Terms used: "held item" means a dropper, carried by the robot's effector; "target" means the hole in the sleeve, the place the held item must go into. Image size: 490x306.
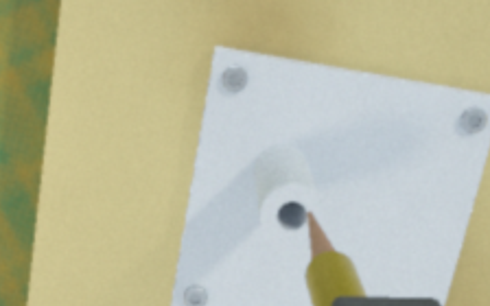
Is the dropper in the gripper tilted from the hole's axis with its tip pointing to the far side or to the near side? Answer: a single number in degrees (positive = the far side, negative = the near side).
-4
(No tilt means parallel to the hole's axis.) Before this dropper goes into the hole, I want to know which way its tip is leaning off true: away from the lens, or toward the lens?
Toward the lens
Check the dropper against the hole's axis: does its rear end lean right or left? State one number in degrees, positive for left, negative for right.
-1
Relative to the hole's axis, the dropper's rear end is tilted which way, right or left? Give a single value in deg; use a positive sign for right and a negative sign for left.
+1
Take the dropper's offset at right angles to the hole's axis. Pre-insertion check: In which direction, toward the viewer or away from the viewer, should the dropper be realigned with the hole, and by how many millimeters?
Away from the viewer, 2.0 mm
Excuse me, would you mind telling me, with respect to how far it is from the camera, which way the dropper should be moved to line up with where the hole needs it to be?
Farther from the camera
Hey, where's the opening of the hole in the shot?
(292, 216)
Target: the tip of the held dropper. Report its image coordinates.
(309, 213)
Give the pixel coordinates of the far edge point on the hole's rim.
(296, 230)
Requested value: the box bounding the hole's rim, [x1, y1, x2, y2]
[276, 201, 307, 231]
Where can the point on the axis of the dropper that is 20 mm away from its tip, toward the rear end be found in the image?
(322, 250)
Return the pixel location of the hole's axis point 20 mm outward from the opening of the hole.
(299, 244)
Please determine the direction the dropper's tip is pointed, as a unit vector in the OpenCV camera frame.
[0.00, -0.48, 0.88]
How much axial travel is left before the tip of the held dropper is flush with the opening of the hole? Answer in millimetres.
9.3 mm
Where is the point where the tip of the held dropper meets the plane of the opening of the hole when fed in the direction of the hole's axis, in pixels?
(305, 201)
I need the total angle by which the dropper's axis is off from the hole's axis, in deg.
4 degrees
